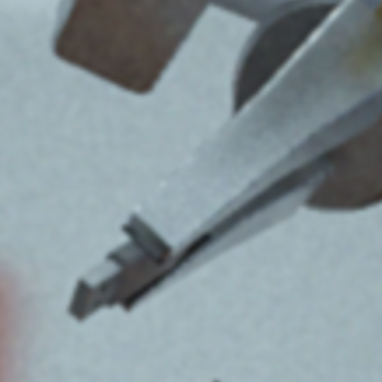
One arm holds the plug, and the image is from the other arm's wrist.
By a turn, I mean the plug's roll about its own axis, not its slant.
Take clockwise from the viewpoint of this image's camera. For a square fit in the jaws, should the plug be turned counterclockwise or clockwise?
clockwise

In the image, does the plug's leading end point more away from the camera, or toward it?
toward

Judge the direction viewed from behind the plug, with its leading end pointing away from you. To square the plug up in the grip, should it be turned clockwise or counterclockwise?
counterclockwise
